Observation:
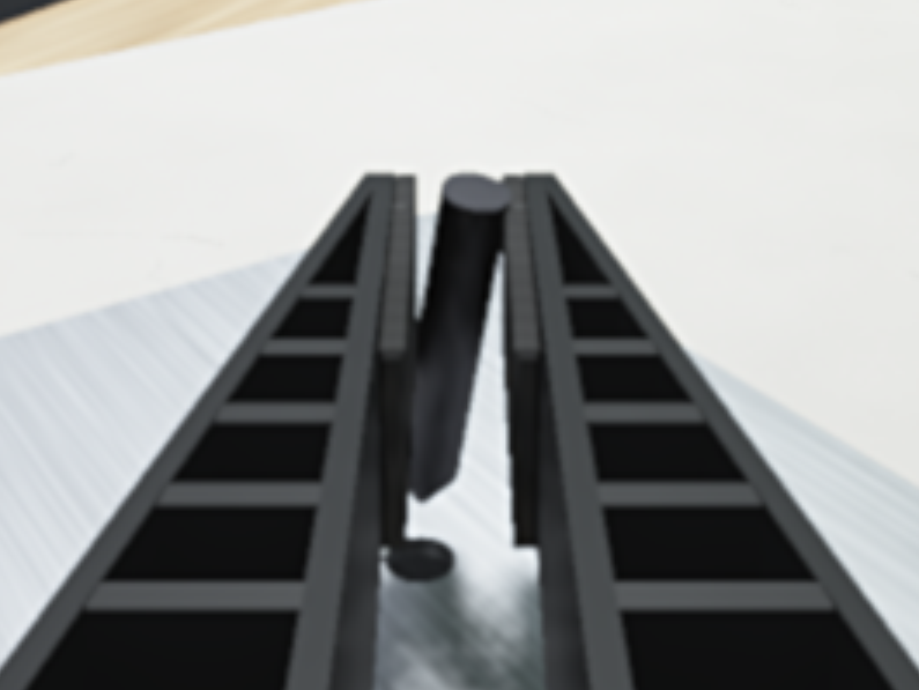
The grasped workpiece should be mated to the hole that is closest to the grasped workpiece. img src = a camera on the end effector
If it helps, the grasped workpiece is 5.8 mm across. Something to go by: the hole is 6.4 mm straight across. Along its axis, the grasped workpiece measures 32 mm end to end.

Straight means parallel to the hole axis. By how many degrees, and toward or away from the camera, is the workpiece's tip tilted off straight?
8 degrees, away from the camera.
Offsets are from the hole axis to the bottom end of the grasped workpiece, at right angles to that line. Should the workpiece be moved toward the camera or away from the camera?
toward the camera
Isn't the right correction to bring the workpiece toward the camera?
Yes
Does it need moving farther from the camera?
No.
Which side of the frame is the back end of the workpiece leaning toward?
Right
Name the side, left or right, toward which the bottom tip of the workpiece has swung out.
left
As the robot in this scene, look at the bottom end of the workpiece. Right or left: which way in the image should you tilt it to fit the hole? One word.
right
